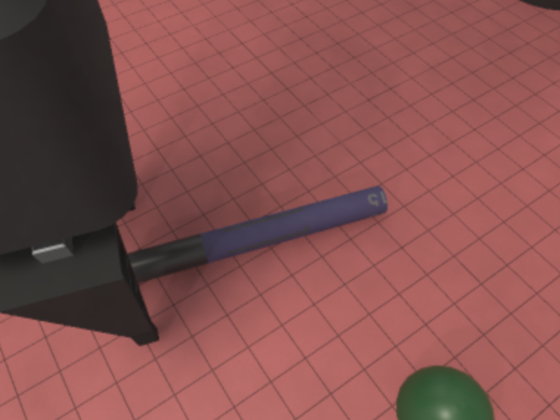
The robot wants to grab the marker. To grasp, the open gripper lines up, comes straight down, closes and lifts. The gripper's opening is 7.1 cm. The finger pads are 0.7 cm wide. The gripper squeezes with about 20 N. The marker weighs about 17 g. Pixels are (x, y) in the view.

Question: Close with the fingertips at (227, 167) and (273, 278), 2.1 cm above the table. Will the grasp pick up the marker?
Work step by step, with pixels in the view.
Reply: Way in: clear.
Between the pads: nothing. They close 0.5 cm short of it.
Answer: No
